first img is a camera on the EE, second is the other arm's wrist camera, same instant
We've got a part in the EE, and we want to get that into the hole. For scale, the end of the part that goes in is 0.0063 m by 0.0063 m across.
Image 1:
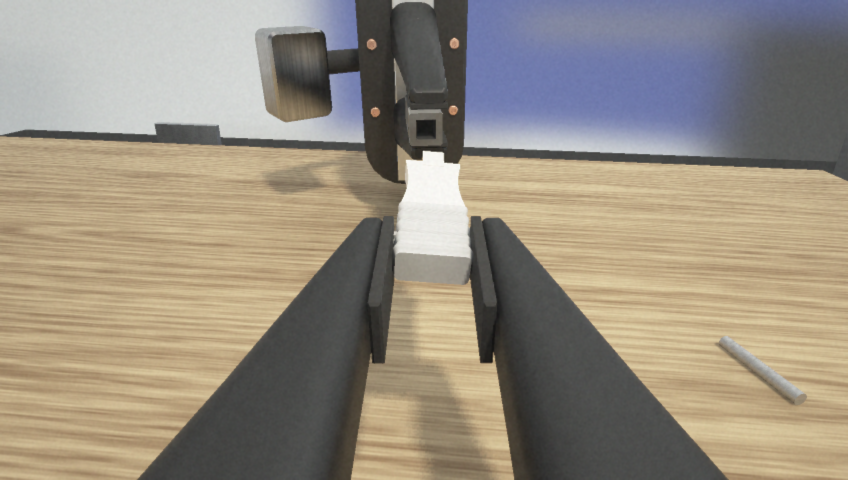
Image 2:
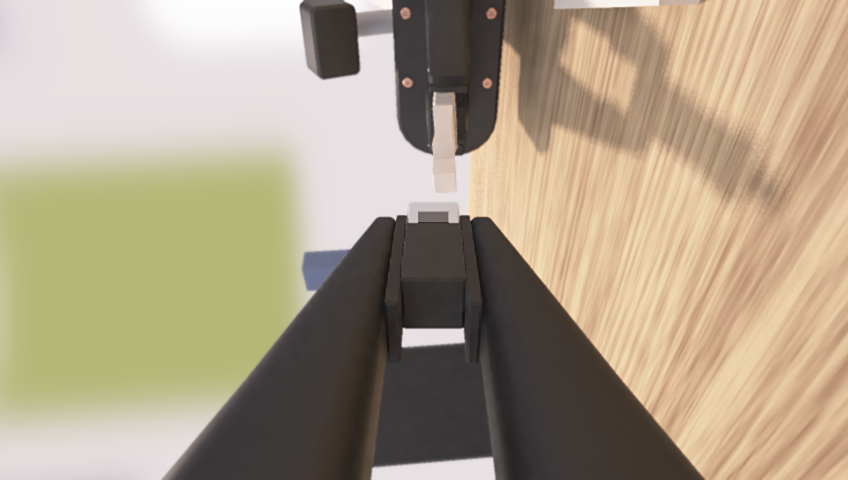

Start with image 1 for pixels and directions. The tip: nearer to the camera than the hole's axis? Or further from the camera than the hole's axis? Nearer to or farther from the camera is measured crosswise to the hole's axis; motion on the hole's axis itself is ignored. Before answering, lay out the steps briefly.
Image 1: tip at [432, 161], hole at [426, 129]
Image 2: tip at [444, 183], hole at [433, 224]
Let g be the gap along the axis, d the offset away from image 1's camera, and s the offset to the right in image 1
s ≈ -0.9 mm
In image 1 it looks 9.8 mm out along the axis: 0.28 g + 0.96 d + 0.01 s = 9.8
In image 2 it looks 11.6 mm out along the axis: 0.46 g - 0.24 d - 0.86 s = 11.6
Solving: g = 25.1 mm, d = 2.9 mm
=> further
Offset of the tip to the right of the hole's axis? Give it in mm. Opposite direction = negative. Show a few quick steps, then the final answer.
Tip at [432, 161], hole at [426, 129]
Gap along the axis ≈ 25.1 mm
Pushed straight in, it lands at [425, 138]
Its miss has a component of 2.7 px to the left
Scale that way ≈ 2.8 px/mm
Offset = 2.7 / 2.8 = 1.0 mm
=> -1.0
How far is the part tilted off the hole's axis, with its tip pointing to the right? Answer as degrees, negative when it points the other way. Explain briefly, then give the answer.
Tip at [432, 161]
50 mm back along its center line: [432, 237]
If it were straight, that would be at [452, 232]
The difference has a component of 20.7 px to the left
At about 4.35 px/mm, that's 20.7 / 4.35 = 4.8 mm
Its rear end leans asin(4.8 / 50) = 6° that way, so its tip points to the right
=> 6
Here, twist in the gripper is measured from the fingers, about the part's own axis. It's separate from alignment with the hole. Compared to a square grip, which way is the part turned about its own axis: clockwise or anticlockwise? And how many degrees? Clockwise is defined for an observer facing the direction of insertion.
clockwise, 5°
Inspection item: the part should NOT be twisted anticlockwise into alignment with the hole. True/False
False
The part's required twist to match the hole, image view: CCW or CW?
CCW
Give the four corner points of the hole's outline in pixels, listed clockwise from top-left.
[416, 120], [435, 119], [435, 138], [416, 139]
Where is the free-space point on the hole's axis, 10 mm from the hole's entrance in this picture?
[428, 137]
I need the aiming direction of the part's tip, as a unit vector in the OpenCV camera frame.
[0.00, -0.49, 0.87]
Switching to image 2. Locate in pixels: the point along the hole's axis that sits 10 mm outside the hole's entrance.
[433, 206]
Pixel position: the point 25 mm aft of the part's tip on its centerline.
[445, 146]
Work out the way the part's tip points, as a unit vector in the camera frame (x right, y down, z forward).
[-0.02, 0.57, -0.82]
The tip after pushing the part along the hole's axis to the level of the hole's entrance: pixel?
[446, 224]
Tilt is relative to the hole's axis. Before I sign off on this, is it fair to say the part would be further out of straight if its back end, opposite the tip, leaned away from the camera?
No
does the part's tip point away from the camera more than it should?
yes
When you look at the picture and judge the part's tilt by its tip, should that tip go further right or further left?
The tip should go further right.
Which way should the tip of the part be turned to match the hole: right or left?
Right
